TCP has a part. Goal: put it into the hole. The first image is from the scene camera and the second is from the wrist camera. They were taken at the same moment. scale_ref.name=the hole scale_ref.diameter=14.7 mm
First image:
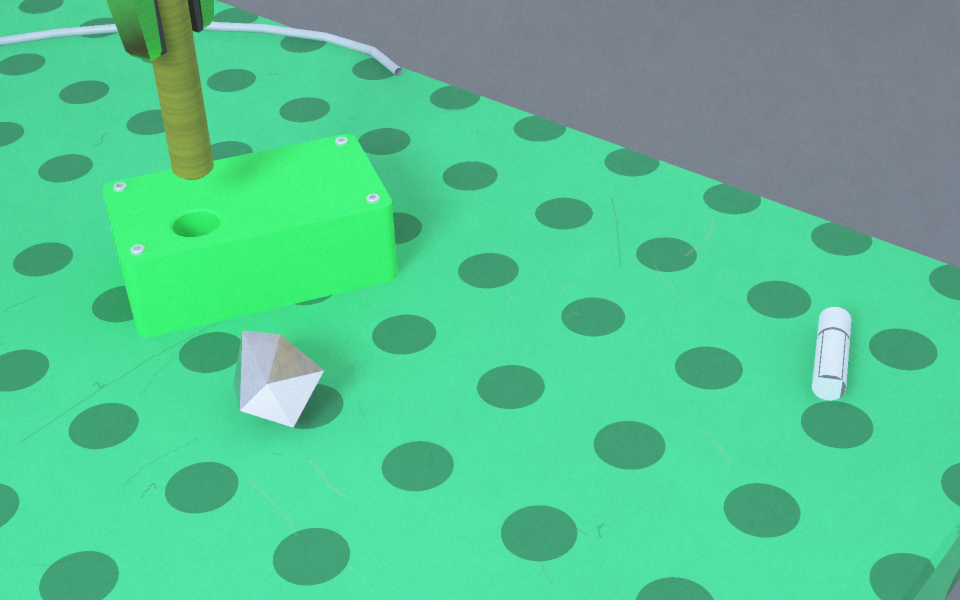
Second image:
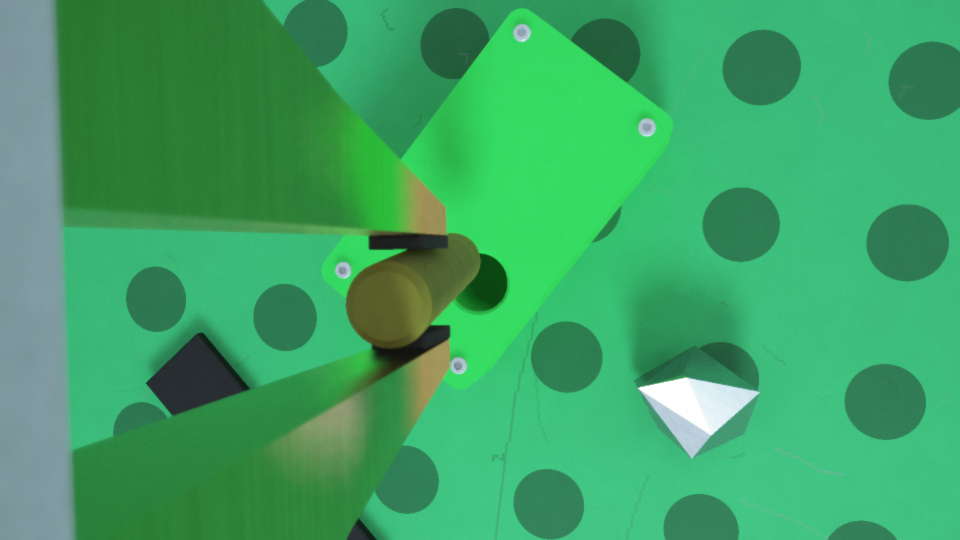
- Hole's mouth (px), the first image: (195, 222)
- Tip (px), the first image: (193, 169)
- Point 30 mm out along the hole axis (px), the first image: (180, 138)
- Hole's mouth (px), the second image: (478, 282)
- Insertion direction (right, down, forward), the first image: [0.03, 0.80, 0.60]
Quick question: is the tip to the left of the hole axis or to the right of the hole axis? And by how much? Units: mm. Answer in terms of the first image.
Right, 2 mm
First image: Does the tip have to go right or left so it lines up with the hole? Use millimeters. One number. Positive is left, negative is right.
2
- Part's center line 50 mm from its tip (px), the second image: (417, 285)
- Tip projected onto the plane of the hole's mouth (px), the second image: (466, 259)
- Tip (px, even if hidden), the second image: (453, 260)
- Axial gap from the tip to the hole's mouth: 15 mm
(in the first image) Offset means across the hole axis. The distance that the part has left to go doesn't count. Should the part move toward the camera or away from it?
toward
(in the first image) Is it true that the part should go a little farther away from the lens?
No
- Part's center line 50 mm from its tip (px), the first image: (169, 29)
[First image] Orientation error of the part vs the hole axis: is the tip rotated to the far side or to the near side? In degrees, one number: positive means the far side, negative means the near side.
6
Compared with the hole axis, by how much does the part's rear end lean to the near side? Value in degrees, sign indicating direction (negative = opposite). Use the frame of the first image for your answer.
6
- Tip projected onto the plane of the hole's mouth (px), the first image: (201, 210)
